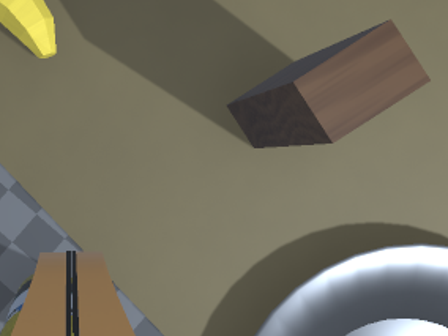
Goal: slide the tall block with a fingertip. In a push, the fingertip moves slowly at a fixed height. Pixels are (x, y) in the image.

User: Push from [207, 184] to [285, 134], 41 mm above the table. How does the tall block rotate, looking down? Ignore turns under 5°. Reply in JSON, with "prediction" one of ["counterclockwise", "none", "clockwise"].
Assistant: {"prediction": "counterclockwise"}
